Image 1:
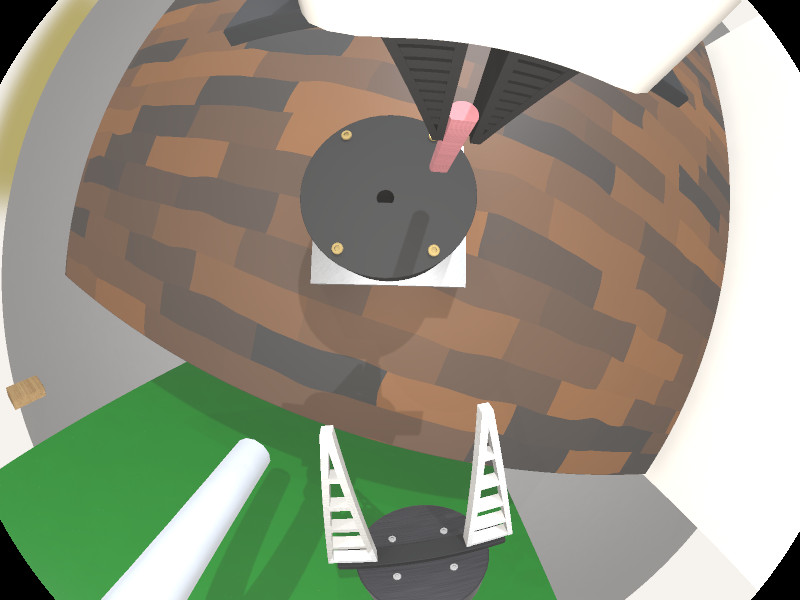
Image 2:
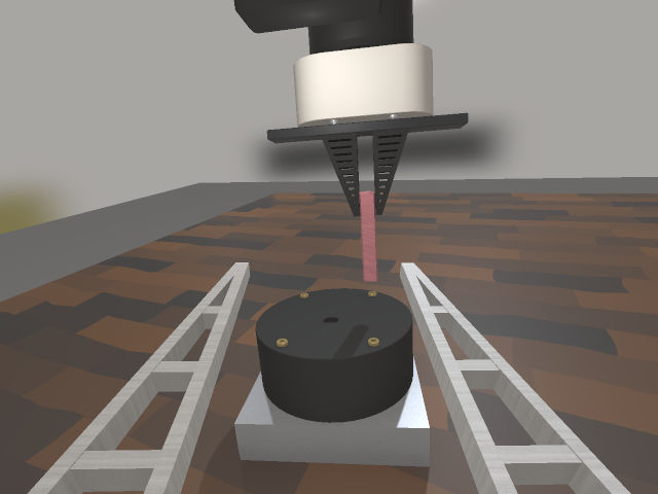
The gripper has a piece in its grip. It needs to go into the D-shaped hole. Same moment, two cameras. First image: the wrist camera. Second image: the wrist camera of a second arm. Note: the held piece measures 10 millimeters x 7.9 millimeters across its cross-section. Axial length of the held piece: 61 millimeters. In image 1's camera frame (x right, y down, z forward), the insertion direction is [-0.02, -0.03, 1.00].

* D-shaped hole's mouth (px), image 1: (385, 197)
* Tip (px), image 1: (438, 167)
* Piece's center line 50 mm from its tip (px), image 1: (457, 127)
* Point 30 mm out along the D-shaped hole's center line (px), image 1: (382, 178)
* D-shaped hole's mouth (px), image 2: (330, 320)
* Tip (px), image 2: (370, 279)
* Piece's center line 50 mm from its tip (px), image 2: (367, 210)
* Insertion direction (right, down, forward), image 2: [0.07, 0.97, 0.24]
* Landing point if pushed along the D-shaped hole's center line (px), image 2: (372, 313)
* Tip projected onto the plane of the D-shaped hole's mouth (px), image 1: (433, 184)
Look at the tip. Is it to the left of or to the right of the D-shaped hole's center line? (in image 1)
Right
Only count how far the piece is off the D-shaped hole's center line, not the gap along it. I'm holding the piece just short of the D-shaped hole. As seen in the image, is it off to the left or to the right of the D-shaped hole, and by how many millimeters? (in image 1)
To the right, 27.8 mm
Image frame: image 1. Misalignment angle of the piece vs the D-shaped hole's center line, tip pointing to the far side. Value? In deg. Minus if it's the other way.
8
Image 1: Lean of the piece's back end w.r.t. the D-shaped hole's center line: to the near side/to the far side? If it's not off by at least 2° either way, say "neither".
Near side
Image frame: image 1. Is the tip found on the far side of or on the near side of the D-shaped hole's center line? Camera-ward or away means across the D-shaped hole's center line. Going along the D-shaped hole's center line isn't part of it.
Far side
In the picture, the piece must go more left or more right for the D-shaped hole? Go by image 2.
More left
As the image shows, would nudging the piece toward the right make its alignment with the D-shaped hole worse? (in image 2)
Yes
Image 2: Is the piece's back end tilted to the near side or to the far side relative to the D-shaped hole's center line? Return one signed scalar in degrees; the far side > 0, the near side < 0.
-8
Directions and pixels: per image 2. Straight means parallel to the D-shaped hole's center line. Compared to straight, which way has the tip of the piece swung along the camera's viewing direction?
Away from the camera
